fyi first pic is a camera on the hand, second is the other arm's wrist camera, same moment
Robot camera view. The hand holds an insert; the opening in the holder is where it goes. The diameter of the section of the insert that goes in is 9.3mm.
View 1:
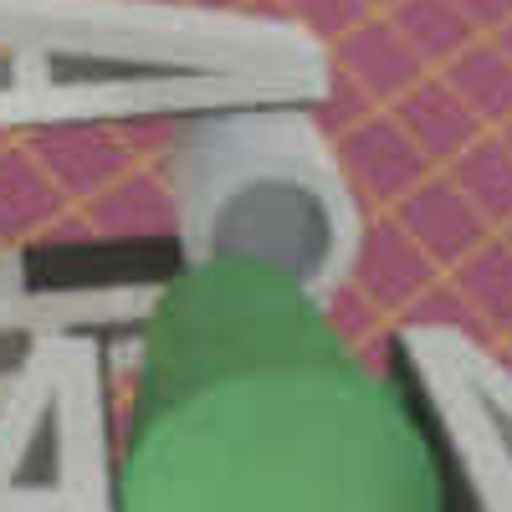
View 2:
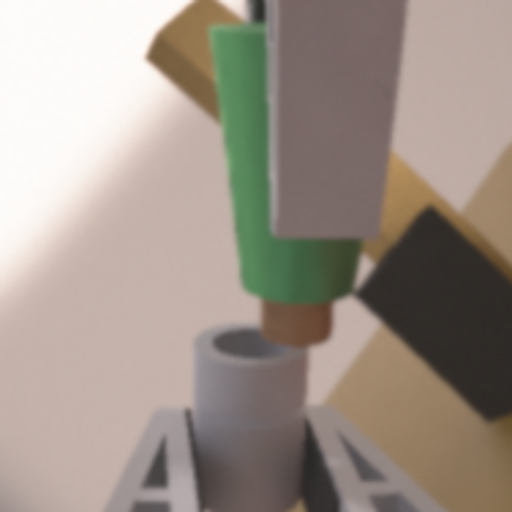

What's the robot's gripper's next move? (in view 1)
Shift the insert 5.7 mm right and 3.8 mm to the near side. Then slide it straight in.

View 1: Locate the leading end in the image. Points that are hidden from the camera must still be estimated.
(224, 306)

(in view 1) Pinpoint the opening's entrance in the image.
(271, 236)

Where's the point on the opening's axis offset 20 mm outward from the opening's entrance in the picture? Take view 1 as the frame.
(303, 326)

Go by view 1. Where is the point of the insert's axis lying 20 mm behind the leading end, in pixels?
(249, 407)

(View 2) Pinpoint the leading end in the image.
(296, 334)

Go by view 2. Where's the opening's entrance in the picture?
(251, 343)

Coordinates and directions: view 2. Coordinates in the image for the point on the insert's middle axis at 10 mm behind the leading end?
(299, 258)

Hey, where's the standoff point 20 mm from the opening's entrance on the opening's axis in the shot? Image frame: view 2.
(254, 194)

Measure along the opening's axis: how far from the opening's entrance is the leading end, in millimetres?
2.9 mm

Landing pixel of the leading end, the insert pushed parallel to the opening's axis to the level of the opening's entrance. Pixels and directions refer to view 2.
(295, 355)

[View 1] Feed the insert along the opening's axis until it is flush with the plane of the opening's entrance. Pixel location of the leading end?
(221, 294)
